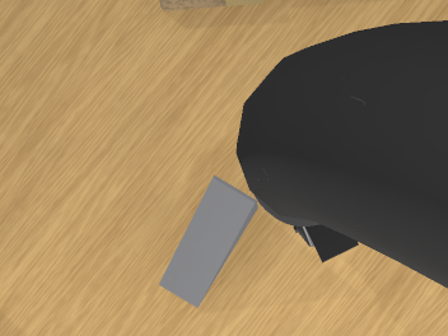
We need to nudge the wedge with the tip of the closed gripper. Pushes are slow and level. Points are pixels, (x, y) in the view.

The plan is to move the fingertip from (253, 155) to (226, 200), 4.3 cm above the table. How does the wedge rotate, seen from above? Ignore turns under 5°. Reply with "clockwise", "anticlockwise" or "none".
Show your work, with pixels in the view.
In the view, it goes mostly down.
The center of mass is at (215, 229). Projected to the push's height, it's at (212, 226).
The push's line passes through the center of mass.
Pushing down, through the center of mass, slides it with almost no turn.
Answer: none
